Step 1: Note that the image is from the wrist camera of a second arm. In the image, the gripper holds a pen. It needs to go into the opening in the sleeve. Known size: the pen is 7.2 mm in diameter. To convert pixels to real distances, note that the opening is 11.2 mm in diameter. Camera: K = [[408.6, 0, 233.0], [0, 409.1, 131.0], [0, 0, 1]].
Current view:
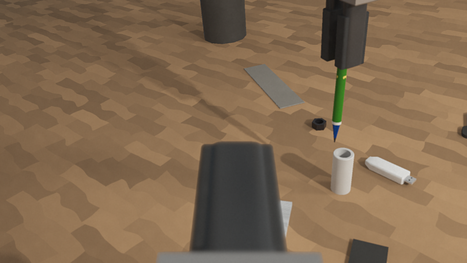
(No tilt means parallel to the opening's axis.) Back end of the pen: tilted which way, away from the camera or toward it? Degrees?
Away from the camera, 7°
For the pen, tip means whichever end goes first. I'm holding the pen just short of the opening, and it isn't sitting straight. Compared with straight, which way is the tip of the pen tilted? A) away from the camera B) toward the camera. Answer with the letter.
B
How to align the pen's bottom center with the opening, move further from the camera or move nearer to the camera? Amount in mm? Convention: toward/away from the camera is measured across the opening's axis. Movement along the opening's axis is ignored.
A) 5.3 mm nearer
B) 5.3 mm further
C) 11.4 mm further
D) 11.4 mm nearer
A
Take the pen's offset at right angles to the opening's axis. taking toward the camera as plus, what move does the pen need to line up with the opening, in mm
+5.3 mm
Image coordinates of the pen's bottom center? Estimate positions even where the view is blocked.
(334, 142)
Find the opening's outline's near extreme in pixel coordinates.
(343, 157)
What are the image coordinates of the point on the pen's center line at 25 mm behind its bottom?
(337, 113)
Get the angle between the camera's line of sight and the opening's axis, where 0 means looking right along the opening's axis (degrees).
53
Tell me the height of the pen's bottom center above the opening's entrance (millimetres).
6.3
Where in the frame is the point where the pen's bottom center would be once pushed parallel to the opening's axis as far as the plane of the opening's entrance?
(334, 148)
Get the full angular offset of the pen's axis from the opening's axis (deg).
7
